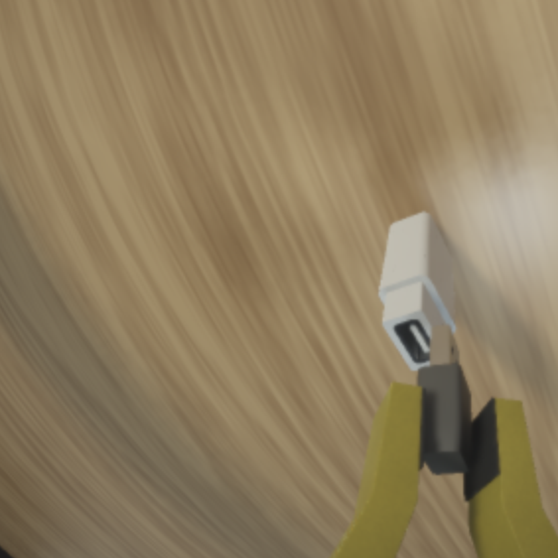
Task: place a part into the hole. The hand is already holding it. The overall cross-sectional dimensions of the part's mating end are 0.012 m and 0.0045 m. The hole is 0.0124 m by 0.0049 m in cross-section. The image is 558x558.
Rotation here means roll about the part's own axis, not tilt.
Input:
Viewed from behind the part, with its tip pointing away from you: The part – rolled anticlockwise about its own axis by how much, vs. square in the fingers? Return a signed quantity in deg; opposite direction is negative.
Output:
30
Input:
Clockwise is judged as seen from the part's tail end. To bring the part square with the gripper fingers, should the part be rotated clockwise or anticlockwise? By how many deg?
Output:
30 deg clockwise
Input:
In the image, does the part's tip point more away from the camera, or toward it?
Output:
away
